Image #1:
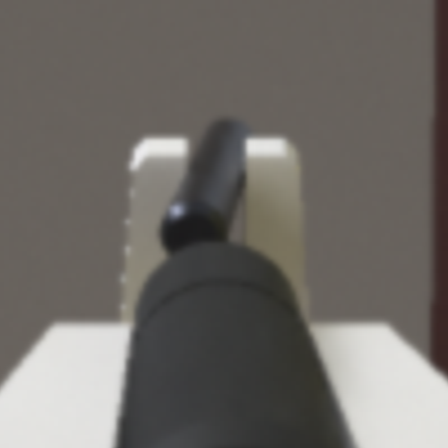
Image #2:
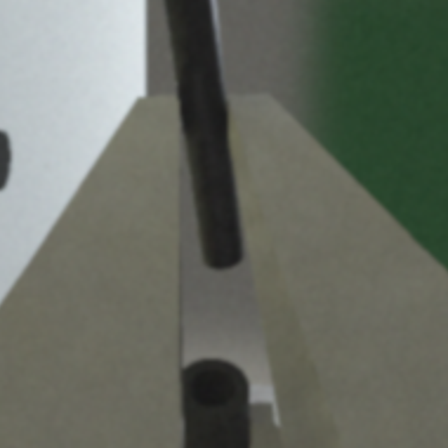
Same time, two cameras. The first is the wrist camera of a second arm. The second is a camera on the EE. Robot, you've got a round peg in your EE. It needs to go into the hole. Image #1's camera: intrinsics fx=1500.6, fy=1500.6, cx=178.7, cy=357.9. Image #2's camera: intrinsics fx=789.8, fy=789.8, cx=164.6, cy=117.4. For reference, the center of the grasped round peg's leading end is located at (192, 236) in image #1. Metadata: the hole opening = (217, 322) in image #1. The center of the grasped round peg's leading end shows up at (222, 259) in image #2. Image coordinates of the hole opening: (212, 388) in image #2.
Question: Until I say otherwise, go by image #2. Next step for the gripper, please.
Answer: Swing the round peg's back end 6.3° to the right and 2.9° toward the viewer, pivoting on its tip. Move the round peg 2 mm to the left and 1 mm toward the viewer. Then guide it straight in.
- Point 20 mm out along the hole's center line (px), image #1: (212, 270)
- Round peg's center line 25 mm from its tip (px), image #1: (213, 184)
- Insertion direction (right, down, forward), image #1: [0.00, 0.28, -0.96]
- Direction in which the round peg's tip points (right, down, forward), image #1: [-0.11, 0.33, -0.94]
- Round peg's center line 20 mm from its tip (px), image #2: (209, 159)
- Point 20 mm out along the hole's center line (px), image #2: (212, 311)
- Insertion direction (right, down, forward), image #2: [0.03, 0.84, 0.53]
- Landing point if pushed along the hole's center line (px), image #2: (221, 382)
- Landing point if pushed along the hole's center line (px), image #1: (196, 308)
